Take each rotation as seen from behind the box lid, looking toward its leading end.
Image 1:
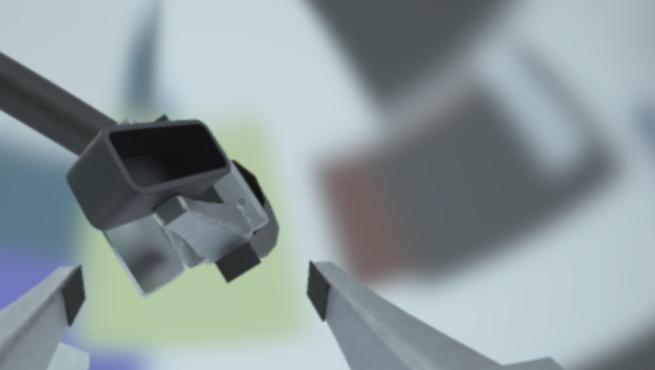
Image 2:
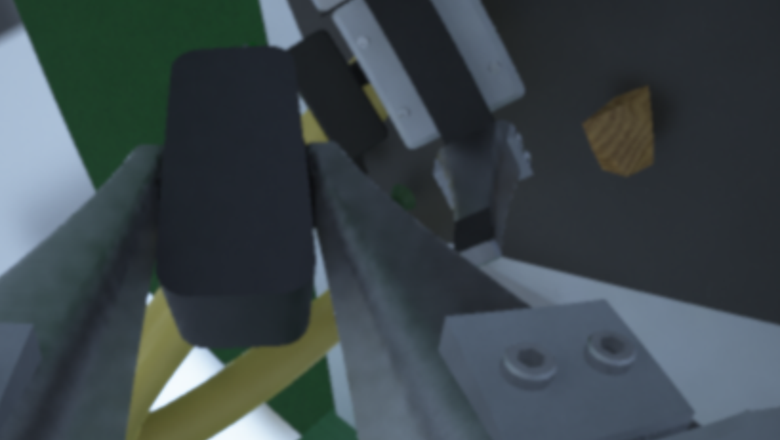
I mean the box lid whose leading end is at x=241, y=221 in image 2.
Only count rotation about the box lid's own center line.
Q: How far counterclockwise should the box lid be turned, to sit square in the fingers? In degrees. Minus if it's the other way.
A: 0
